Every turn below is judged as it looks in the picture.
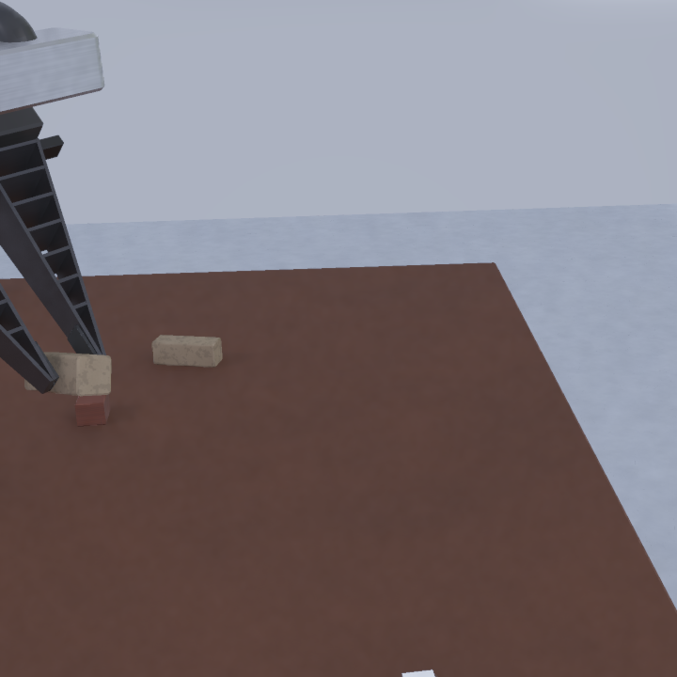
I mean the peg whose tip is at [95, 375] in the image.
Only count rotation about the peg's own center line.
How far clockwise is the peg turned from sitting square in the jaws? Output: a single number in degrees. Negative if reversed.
+19.8
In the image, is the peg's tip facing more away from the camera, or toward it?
Toward
